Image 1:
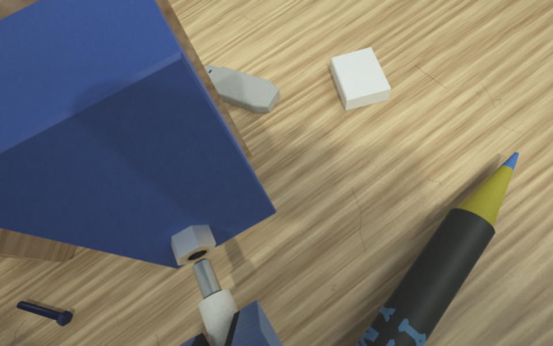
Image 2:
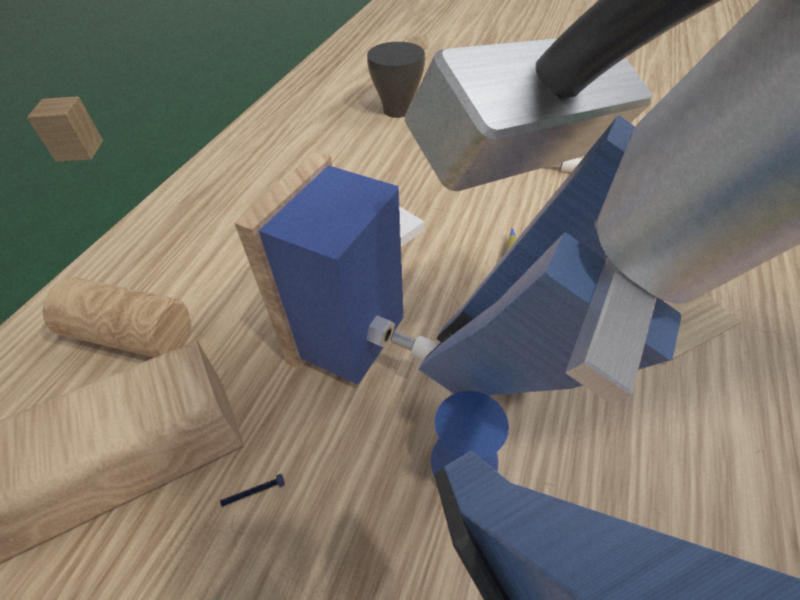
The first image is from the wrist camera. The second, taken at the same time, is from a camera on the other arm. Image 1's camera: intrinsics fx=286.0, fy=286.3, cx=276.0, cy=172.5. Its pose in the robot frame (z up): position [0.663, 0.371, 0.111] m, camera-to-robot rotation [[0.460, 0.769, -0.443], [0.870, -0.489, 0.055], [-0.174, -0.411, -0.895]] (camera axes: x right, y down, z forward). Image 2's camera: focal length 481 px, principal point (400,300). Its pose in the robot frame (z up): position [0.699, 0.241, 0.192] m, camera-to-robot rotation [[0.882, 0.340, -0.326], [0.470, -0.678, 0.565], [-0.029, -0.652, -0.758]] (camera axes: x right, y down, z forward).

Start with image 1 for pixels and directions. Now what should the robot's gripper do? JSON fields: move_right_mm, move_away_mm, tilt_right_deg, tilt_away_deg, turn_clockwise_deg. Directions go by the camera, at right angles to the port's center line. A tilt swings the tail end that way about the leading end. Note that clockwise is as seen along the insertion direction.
{"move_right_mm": -0.2, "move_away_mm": 0.1, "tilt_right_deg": 0, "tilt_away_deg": 0, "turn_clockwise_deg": 0}
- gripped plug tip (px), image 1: (200,261)
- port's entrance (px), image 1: (197,255)
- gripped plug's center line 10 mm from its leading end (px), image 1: (212,294)
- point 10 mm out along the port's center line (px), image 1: (209,286)
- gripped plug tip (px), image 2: (392,336)
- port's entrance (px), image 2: (388,334)
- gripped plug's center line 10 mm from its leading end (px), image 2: (414,345)
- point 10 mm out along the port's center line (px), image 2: (409,343)
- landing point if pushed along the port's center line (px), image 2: (388,334)
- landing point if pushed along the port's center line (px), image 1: (197,254)
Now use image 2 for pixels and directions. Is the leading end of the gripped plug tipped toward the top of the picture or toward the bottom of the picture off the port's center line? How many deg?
0°
